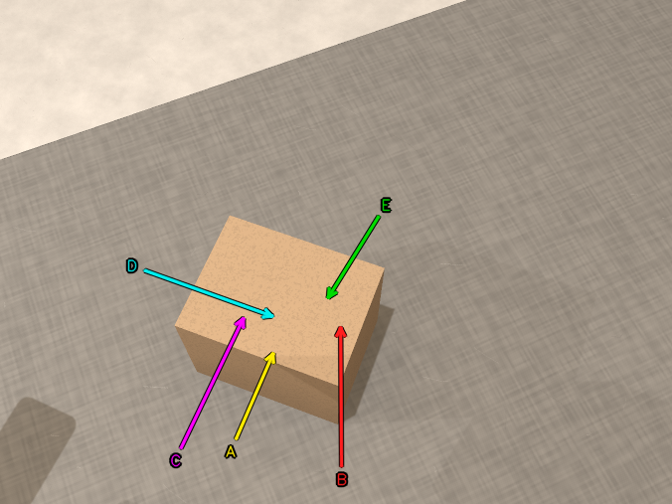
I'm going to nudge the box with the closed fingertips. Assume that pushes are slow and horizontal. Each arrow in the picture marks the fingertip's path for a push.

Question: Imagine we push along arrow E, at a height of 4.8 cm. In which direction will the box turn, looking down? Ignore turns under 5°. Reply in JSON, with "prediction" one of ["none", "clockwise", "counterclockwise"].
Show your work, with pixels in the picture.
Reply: The push goes from (378, 216) to (328, 297).
In the picture, it goes mostly down.
The center of mass is at (285, 322). Projected to the push's height, it's at (283, 308).
The push's line passes right of the center of mass.
Pushing down, right of the center of mass, turns it clockwise.
Answer: {"prediction": "clockwise"}
